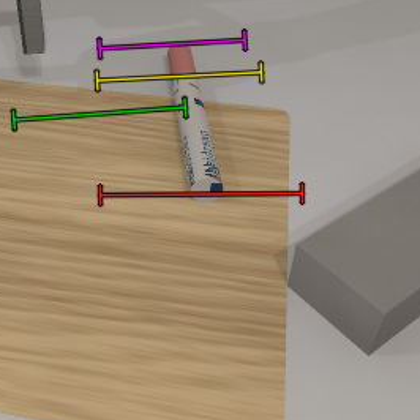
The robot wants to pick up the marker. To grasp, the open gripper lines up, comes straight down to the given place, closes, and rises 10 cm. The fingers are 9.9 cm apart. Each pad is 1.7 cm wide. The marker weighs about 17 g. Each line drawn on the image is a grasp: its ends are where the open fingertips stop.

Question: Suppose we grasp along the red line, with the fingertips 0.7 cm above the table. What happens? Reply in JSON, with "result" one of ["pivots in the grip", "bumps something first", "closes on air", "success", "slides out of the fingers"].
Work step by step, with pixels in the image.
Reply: Open fingertips: (100, 195) and (302, 193)
Way in: clear.
The fingers overlap it by 0.9 cm from their tips.
Width at the pads: 1.5 cm
Once gripped, the pads press on it head-on.
Weight: about 17 g
Center of mass: (190, 110), 6.8 cm horizontally from the middle of where it's gripped
The pads can hold that.
Answer: {"result": "success"}
